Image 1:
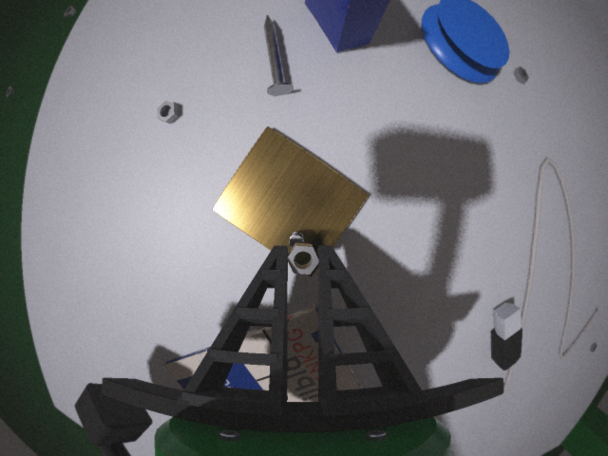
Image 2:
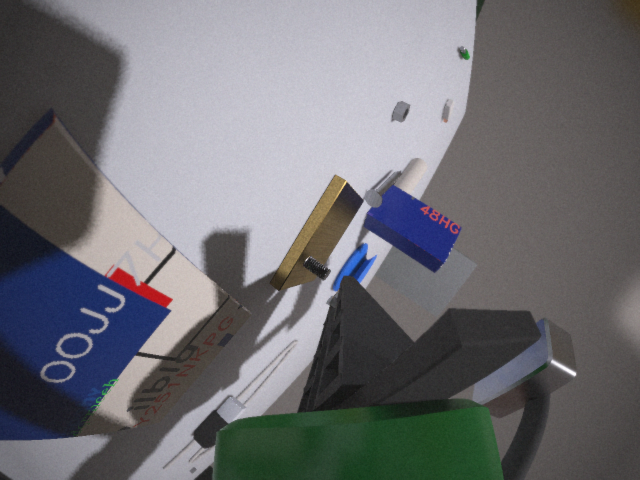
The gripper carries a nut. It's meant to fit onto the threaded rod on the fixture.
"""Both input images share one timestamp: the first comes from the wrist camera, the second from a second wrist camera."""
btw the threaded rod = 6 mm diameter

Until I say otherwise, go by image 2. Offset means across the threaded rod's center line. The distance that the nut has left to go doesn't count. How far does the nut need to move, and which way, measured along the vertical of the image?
3.9 mm toward the top
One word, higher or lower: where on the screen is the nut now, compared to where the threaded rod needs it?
lower
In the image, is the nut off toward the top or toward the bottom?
Bottom
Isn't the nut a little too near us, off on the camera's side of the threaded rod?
Yes
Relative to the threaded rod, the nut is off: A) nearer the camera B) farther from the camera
A
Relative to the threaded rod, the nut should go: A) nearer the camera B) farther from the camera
B
